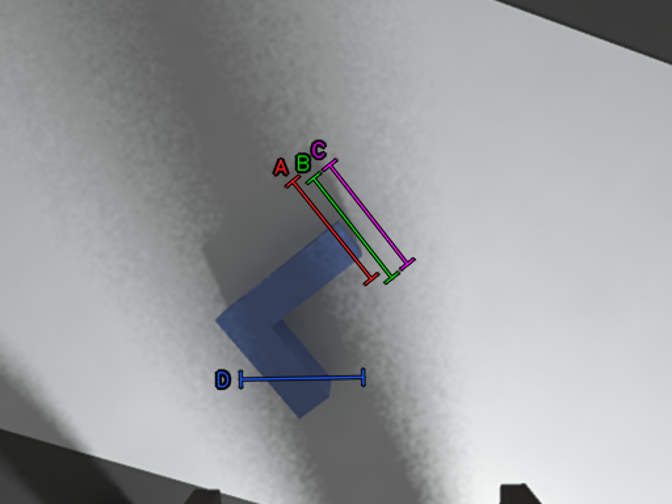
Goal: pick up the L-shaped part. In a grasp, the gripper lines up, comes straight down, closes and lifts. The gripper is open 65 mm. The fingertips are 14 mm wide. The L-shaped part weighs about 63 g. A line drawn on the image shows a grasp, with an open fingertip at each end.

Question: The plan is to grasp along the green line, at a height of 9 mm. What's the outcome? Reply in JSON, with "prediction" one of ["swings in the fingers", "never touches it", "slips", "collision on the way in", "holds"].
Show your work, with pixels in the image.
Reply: Open fingertips: (313, 178) and (391, 277)
Way in: clear.
The fingers overlap it by 18 mm from their tips.
Width at the pads: 19 mm
Once gripped, the pads press on it head-on.
Weight: about 63 g
Center of mass: (289, 315), 51 mm horizontally from the middle of where it's gripped
The pads can hold that.
Answer: {"prediction": "holds"}
